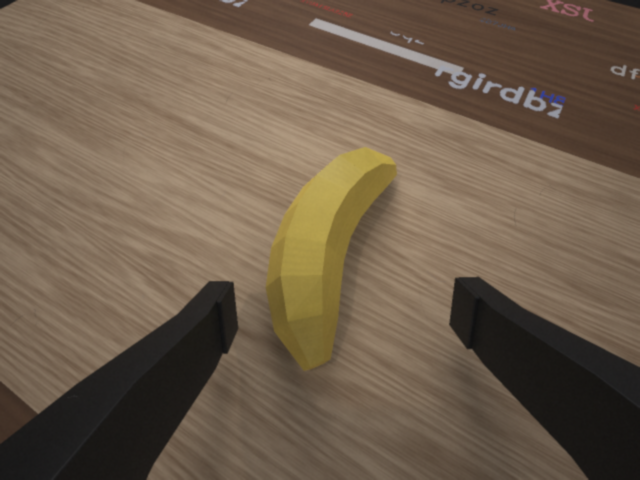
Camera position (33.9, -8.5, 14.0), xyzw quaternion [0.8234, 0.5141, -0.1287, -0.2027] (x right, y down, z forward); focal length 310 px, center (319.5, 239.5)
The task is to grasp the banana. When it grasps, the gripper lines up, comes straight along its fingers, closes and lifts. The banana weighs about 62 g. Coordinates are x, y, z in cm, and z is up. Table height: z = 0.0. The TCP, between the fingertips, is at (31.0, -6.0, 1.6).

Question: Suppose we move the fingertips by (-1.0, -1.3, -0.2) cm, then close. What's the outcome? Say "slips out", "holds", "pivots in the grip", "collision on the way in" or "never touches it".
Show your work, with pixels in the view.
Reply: Open fingertips: (201, 299) and (410, 296)
Their height above the table: 1.3 cm
Way in: clear.
The fingers overlap it by 1.6 cm from their tips.
Width at the pads: 2.9 cm
Once gripped, the pads press on it about 15° from head-on.
Weight: about 62 g
Center of mass: (326, 230)
The pads can hold that.
Answer: holds

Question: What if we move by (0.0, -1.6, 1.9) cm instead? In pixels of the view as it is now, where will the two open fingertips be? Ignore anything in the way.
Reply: (178, 310) and (433, 305)

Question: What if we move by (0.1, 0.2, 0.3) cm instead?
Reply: (241, 303) and (460, 299)

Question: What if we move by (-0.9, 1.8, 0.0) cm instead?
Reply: (268, 269) and (472, 266)
